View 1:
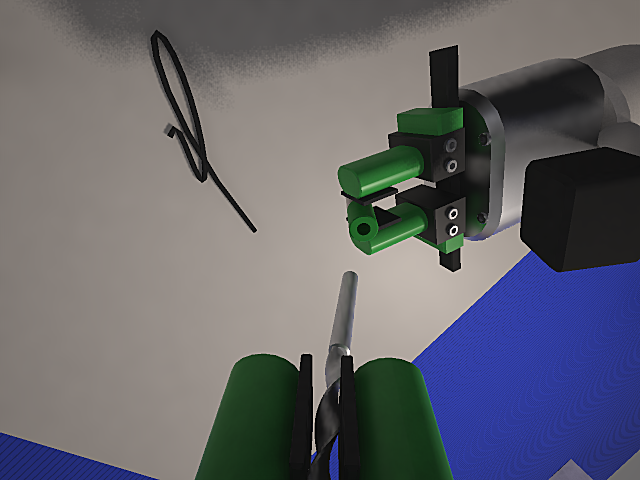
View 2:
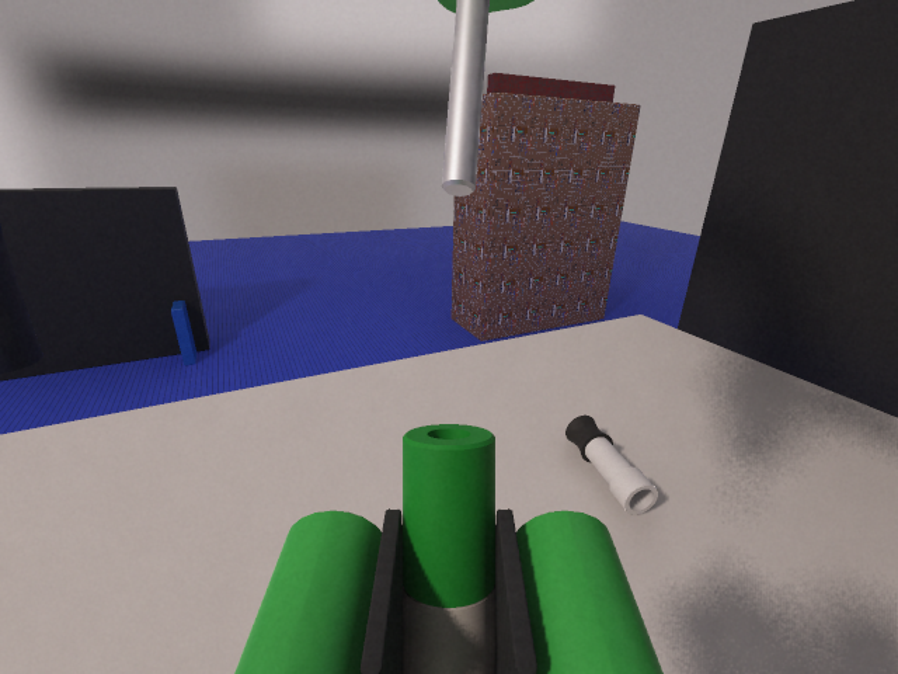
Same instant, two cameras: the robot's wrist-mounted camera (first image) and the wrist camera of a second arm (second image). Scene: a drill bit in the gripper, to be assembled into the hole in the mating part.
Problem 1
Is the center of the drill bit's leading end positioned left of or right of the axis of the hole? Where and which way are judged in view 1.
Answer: Left

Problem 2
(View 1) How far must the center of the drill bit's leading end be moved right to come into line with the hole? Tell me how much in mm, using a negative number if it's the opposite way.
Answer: 6

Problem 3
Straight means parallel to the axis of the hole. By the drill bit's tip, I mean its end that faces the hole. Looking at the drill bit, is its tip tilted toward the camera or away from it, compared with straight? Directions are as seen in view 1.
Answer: away

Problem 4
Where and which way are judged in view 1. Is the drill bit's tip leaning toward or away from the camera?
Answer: It's leaning away from the camera.
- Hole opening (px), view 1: [363, 229]
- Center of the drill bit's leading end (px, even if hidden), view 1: [350, 276]
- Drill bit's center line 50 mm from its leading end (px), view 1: [321, 467]
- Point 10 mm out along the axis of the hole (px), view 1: [366, 242]
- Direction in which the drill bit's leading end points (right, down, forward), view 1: [0.17, -0.43, 0.89]
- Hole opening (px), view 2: [449, 433]
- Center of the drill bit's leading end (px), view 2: [458, 190]
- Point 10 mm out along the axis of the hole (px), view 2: [449, 347]
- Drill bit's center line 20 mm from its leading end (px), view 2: [469, 46]
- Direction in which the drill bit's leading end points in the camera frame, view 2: [-0.08, 0.99, -0.09]
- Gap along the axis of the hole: 30 mm
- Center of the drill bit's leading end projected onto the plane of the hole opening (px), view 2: [458, 421]
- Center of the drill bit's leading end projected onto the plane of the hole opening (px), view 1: [346, 229]

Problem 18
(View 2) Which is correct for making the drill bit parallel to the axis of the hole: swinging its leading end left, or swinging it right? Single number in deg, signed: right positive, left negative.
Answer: 4

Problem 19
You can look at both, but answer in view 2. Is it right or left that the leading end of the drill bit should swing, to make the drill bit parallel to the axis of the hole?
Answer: Right
